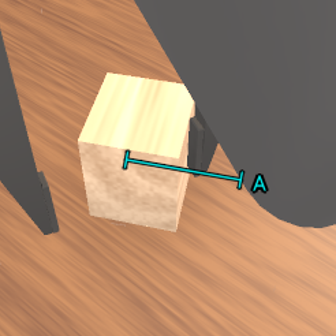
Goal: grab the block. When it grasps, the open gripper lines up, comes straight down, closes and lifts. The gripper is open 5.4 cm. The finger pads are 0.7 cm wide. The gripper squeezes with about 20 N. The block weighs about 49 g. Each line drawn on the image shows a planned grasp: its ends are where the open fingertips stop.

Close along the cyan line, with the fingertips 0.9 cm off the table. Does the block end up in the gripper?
No
